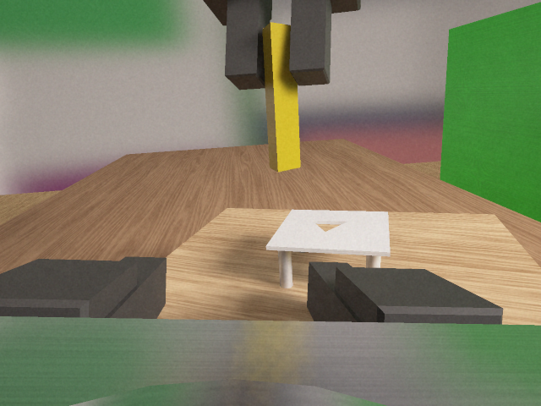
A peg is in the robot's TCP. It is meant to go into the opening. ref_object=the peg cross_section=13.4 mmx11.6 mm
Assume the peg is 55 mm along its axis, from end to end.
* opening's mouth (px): (328, 224)
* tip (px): (282, 169)
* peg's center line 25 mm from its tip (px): (279, 106)
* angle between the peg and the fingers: 17°
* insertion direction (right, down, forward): [0.06, 0.96, 0.27]
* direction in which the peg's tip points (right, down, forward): [0.06, 0.97, 0.23]
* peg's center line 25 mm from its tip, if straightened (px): (279, 107)
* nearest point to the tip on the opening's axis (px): (327, 169)
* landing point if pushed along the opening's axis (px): (285, 222)
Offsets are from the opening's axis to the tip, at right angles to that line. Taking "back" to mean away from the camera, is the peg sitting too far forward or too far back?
too far back
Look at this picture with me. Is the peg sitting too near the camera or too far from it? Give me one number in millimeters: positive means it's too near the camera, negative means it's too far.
-3.6 mm
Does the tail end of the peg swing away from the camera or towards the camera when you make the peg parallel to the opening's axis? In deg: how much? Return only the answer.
towards, 2°
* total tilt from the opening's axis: 2°
